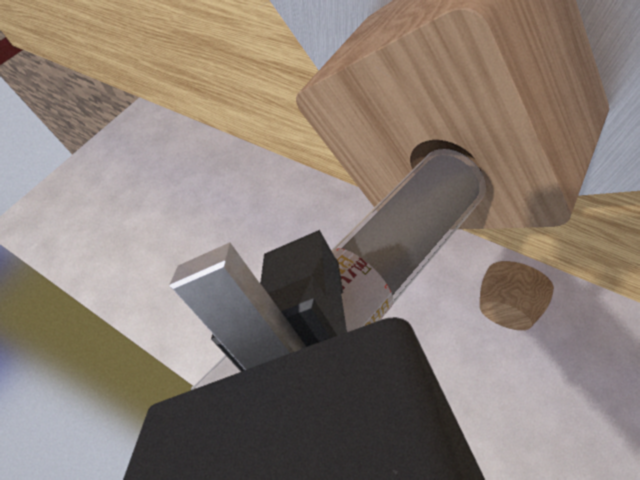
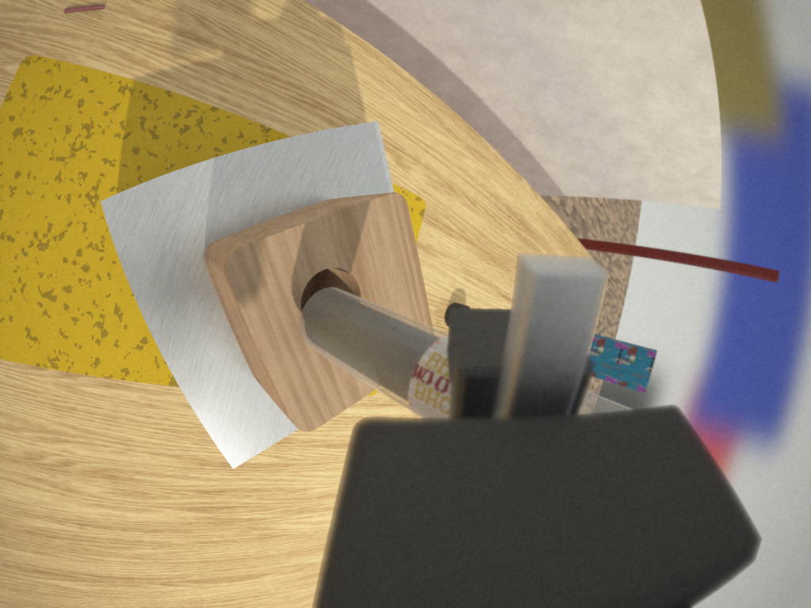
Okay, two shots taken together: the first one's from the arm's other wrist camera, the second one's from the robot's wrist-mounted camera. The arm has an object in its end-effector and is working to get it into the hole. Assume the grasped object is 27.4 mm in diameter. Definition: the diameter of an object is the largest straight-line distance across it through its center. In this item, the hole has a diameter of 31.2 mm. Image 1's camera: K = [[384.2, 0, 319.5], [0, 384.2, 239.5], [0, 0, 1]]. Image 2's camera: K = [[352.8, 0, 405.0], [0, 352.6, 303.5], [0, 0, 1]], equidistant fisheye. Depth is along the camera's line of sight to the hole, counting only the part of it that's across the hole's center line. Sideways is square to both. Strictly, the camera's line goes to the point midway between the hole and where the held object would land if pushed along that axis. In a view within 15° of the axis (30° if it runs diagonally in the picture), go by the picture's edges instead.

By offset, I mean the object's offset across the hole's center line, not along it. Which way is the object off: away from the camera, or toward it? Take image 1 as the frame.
toward
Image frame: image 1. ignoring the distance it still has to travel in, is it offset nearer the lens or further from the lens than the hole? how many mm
nearer the lens, 8 mm
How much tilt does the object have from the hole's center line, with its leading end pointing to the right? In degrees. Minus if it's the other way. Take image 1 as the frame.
10.4
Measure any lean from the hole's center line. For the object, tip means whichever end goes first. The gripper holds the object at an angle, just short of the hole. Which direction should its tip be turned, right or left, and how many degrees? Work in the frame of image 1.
Left, 10.4 degrees
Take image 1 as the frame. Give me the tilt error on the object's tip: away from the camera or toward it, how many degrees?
Away from the camera, 2.1°
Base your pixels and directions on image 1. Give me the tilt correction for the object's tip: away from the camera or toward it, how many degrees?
Toward the camera, 2.1°
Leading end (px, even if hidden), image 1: (453, 177)
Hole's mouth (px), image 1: (444, 169)
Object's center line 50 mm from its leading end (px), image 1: (376, 261)
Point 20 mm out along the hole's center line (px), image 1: (424, 202)
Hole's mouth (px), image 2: (332, 302)
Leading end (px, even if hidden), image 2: (325, 317)
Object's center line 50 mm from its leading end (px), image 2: (414, 365)
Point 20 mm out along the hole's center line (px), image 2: (355, 311)
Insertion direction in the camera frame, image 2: [-0.65, -0.19, 0.74]
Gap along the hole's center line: 9 mm
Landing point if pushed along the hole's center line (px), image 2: (316, 313)
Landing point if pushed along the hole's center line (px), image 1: (462, 163)
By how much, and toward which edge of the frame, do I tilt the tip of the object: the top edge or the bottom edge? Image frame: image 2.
2.4° toward the bottom edge
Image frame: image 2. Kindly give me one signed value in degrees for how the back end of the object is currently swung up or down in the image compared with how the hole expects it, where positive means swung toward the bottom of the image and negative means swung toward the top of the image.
+2.4°
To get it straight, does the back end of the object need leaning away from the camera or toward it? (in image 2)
Toward the camera
